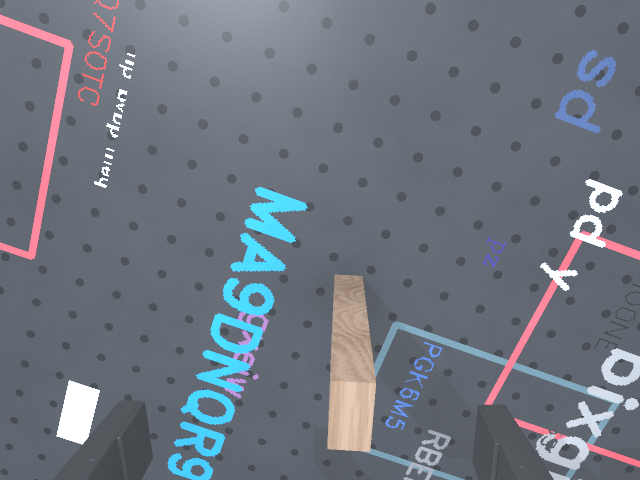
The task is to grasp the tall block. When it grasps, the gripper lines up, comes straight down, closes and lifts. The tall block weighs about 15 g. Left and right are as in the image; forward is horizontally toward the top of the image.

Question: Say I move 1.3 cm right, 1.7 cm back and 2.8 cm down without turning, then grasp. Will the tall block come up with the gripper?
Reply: No

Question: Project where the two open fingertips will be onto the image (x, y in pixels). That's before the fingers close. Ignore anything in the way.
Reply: [217, 417] and [483, 420]

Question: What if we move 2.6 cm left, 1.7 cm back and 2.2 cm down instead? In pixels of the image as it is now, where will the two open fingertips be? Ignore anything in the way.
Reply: [107, 425] and [378, 429]
